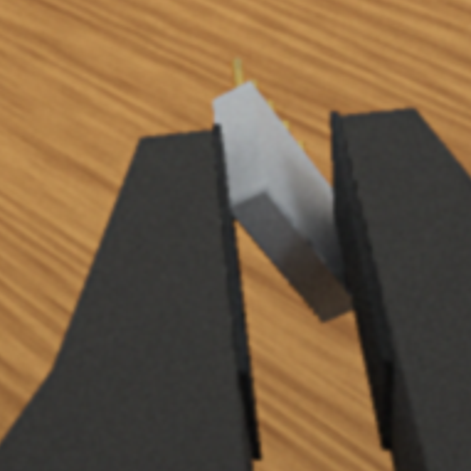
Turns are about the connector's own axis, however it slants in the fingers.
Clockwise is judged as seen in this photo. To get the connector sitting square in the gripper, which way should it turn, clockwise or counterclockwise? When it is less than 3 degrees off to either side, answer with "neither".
clockwise
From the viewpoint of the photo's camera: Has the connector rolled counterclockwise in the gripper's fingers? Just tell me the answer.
yes
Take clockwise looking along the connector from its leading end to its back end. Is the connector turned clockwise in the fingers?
yes
